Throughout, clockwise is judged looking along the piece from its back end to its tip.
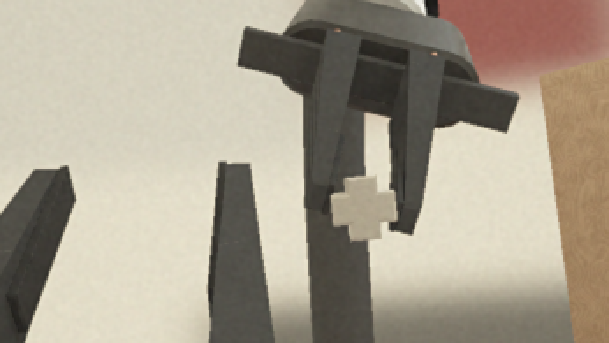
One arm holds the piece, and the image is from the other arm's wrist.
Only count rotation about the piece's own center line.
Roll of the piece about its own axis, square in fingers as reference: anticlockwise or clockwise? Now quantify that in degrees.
19 deg clockwise
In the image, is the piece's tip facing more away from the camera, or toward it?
toward
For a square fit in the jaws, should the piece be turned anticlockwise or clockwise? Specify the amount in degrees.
19 deg anticlockwise
